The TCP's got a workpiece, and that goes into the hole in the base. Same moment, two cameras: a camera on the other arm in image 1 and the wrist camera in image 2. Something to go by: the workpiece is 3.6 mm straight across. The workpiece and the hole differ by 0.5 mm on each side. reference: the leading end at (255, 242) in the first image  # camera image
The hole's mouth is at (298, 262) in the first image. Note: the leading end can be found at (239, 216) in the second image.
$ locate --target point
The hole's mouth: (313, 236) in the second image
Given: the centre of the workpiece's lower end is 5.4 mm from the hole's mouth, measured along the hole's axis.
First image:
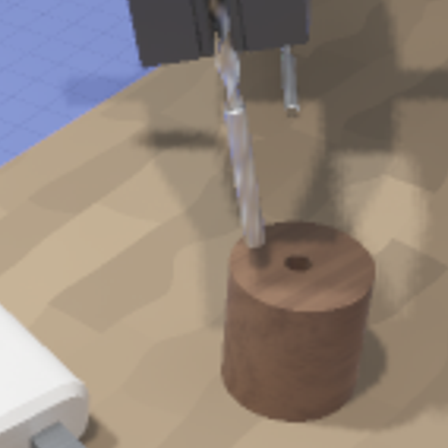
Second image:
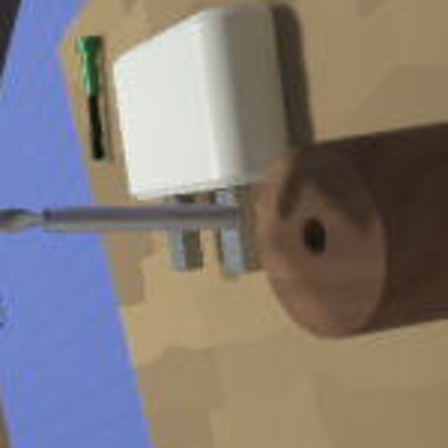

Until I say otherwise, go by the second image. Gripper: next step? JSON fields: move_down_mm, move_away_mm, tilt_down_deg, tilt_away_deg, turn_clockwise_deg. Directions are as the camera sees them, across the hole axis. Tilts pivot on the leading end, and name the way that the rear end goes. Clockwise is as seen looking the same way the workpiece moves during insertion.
{"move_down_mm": 4.2, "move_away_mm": -7.0, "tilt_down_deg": 9, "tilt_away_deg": -7, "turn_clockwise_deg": 0}
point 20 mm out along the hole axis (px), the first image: (310, 165)
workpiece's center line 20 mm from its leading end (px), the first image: (239, 141)
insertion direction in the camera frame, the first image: [0.01, 0.75, 0.67]
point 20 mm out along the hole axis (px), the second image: (165, 261)
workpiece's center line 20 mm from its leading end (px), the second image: (91, 219)
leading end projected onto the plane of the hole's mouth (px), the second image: (276, 210)
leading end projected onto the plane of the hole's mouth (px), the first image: (253, 267)
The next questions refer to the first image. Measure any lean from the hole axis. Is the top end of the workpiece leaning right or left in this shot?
Left.
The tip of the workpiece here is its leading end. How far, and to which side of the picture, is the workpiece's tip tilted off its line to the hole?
11.4° to the right
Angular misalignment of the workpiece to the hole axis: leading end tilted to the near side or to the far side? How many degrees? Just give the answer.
0.1° to the near side
